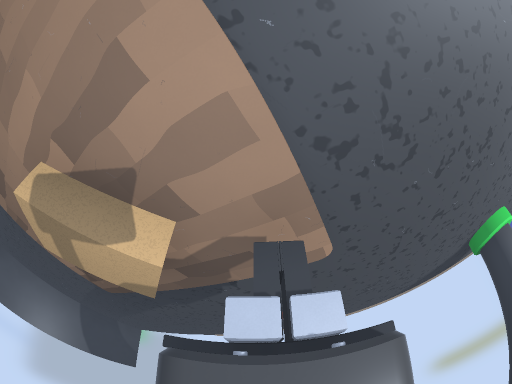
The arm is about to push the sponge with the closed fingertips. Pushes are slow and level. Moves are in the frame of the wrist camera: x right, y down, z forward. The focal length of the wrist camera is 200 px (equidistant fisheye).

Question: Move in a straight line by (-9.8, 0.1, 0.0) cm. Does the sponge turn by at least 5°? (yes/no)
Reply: no
